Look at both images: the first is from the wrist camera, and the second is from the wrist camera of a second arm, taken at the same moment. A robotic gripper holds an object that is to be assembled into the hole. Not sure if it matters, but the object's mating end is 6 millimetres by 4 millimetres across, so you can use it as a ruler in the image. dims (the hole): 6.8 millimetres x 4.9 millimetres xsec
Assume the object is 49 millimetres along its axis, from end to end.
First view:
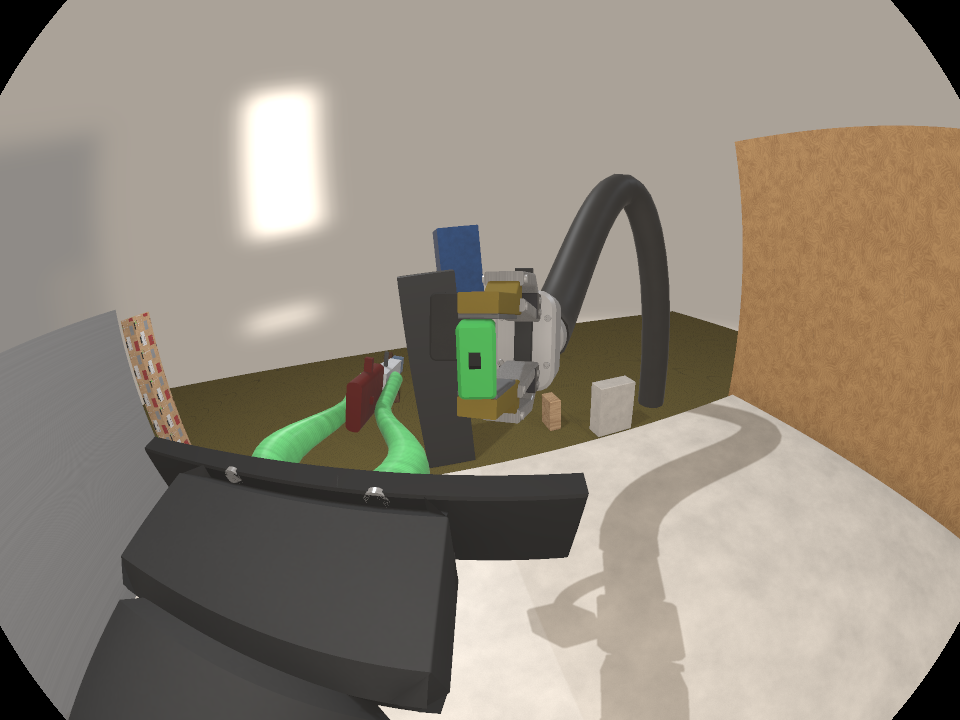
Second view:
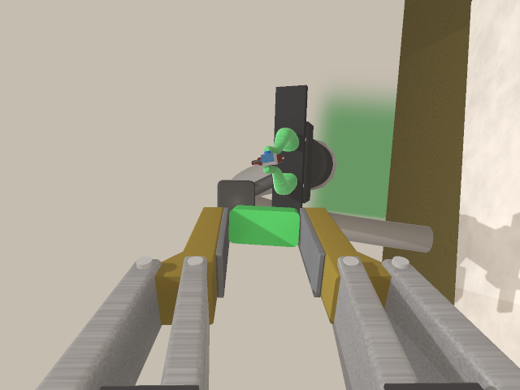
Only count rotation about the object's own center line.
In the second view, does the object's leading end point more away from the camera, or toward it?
Toward
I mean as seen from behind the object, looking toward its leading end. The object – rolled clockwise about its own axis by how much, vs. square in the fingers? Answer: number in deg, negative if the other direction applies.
10
